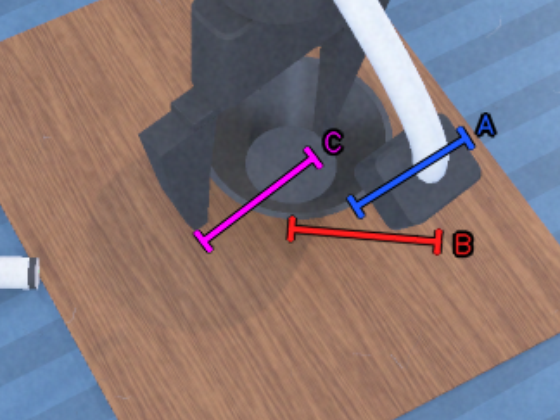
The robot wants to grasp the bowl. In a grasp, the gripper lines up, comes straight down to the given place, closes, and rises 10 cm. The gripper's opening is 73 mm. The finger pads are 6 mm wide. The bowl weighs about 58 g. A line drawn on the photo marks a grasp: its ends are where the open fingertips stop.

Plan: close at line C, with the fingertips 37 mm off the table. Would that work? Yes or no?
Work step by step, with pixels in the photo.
Open fingertips: (203, 241) and (313, 157)
Way in: clear.
Between the pads: nothing. They close 5 mm short of it.
Answer: No
